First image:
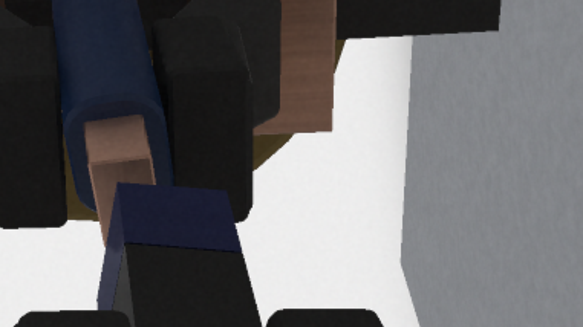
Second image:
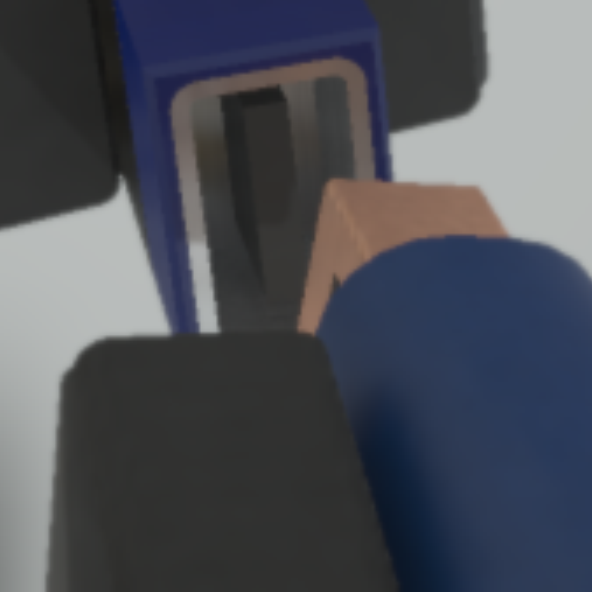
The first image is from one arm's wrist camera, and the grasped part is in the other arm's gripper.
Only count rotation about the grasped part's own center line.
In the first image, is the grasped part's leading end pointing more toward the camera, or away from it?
Toward
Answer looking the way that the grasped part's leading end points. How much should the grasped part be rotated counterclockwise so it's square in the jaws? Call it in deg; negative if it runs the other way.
6.3
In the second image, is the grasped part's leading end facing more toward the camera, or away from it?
Away
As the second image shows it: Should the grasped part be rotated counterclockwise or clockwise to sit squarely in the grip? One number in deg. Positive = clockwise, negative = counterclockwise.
-6.3
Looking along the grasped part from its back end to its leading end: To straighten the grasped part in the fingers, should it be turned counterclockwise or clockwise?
Counterclockwise
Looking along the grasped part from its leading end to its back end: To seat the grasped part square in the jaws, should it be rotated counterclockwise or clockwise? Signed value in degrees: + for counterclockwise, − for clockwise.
-6.3
